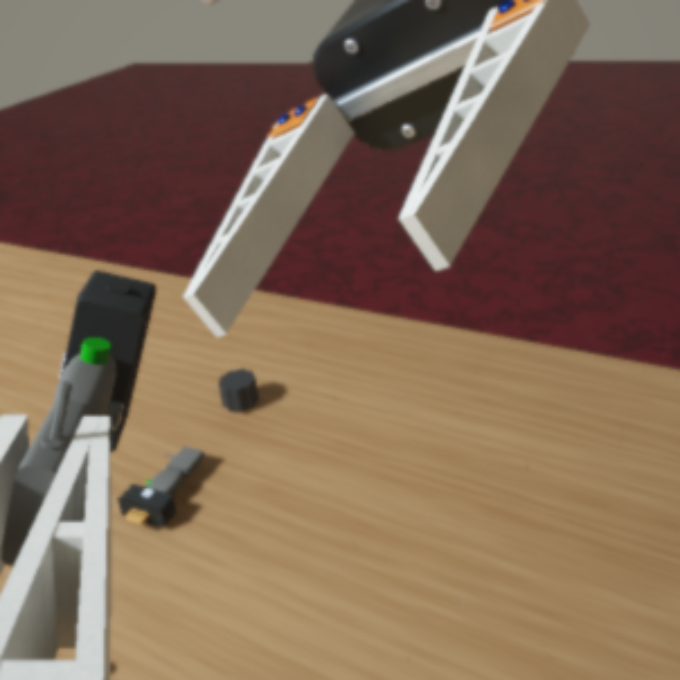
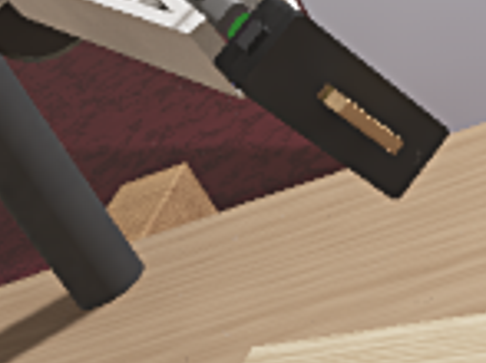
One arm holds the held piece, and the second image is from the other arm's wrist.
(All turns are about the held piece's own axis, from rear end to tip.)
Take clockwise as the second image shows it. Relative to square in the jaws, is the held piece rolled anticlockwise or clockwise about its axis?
Anticlockwise
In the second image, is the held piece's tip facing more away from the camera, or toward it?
Toward
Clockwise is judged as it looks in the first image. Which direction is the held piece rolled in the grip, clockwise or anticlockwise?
Clockwise
